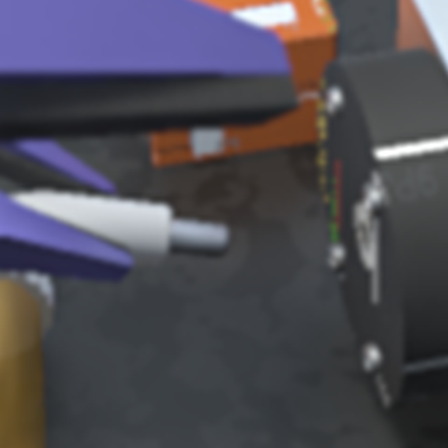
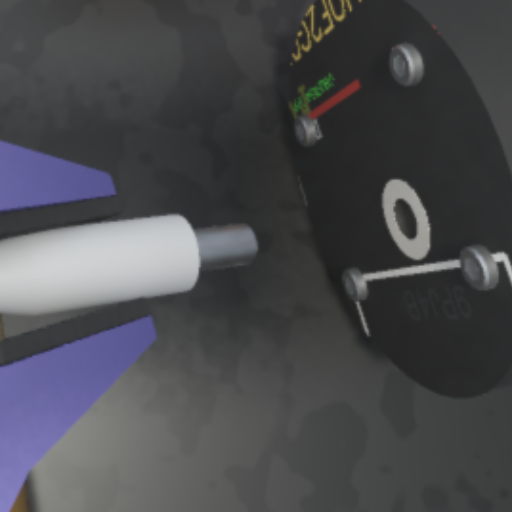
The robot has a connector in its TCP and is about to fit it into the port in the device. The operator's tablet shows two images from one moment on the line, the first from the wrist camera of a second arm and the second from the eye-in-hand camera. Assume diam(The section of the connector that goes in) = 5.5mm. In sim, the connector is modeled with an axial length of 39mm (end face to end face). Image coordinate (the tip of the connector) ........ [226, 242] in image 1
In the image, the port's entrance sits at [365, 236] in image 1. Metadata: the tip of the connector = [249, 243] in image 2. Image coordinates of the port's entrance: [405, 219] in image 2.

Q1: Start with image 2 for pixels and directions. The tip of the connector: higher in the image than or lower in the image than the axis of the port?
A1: higher
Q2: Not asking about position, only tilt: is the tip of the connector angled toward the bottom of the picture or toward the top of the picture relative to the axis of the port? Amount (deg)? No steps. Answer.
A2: 5 degrees down
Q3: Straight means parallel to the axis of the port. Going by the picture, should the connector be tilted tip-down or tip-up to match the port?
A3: tip-up
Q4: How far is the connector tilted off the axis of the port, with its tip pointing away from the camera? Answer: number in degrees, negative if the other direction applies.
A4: 17
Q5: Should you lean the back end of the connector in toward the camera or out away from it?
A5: away
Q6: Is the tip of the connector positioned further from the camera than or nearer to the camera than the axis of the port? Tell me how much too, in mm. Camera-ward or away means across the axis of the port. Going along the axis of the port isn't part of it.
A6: 1.8 mm nearer
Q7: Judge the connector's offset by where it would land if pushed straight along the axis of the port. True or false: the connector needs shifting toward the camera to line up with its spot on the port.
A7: False
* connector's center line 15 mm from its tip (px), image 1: [139, 232]
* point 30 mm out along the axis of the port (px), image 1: [194, 265]
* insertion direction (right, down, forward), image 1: [0.97, -0.15, 0.20]
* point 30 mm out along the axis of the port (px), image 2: [209, 272]
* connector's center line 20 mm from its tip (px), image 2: [116, 261]
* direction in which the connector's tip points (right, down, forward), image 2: [0.90, -0.03, 0.44]
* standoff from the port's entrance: 23.9 mm
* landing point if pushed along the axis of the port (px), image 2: [406, 201]
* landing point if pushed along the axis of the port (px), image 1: [361, 219]
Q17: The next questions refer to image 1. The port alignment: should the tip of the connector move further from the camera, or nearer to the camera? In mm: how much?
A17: 0.4 mm nearer
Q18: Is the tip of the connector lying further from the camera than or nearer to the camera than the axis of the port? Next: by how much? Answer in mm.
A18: 0.4 mm further
